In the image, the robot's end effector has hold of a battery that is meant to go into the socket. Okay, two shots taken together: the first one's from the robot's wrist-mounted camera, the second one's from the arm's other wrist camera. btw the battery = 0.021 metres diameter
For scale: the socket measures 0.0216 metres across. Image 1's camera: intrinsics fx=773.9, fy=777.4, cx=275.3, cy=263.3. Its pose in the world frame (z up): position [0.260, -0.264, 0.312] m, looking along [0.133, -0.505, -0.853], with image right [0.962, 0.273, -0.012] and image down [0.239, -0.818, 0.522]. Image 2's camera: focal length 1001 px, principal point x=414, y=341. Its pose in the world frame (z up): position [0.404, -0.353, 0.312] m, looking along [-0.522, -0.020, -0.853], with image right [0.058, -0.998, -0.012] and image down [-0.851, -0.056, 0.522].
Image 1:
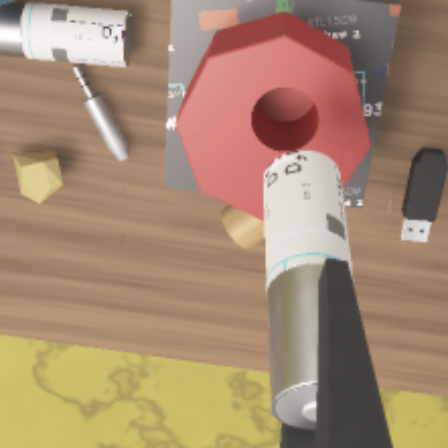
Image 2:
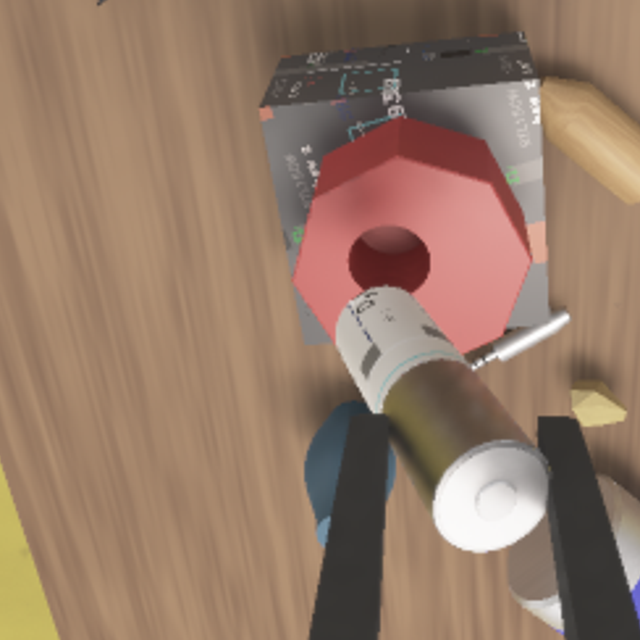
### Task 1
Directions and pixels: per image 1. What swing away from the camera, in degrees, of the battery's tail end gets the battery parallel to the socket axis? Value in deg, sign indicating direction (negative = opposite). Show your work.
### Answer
If it were straight, the battery would be seen about 25° from end-on
It's seen about 44° from end-on
Its tail end leans 44 - 25 = 19° away from the camera, so its leading end points towards the camera
So: -19
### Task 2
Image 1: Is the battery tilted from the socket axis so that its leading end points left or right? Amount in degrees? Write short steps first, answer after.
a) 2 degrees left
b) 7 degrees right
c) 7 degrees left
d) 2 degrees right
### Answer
Leading end at x=301, y=178
50 mm back along its center line: x=313, y=330
If it were straight, that would be at x=305, y=278
The difference has a component of 8.4 px right
At about 4.48 px/mm, that's 8.4 / 4.48 = 1.9 mm
Its tail end leans asin(1.9 / 50) = 2° that way, so its leading end points left
So: a
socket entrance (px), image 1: x=284, y=120
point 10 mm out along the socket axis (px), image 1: x=284, y=132
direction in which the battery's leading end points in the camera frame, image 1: [-0.03, -0.77, 0.64]
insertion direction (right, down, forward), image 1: [0.01, -0.52, 0.85]
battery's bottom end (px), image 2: x=380, y=330
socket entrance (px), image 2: x=389, y=262
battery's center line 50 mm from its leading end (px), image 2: x=454, y=438
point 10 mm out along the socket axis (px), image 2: x=388, y=281
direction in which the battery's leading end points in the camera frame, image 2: [-0.29, -0.40, 0.87]
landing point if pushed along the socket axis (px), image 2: x=387, y=246
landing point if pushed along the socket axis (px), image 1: x=299, y=121
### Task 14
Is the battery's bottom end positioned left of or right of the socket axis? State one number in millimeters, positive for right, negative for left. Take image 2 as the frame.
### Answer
-0.9
